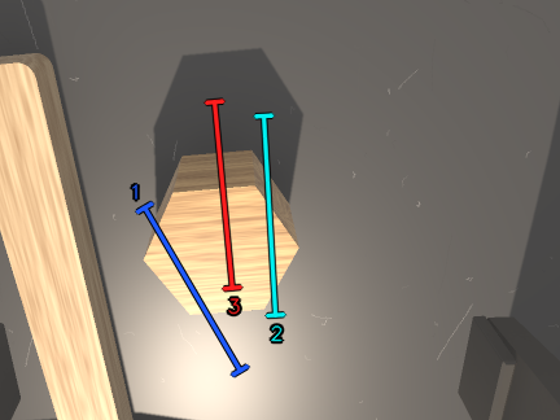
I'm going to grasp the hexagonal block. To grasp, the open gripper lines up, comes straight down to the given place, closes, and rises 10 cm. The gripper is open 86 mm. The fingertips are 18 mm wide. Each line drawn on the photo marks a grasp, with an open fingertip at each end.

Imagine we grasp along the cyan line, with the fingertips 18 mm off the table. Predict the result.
It's held firmly, and lifts cleanly.
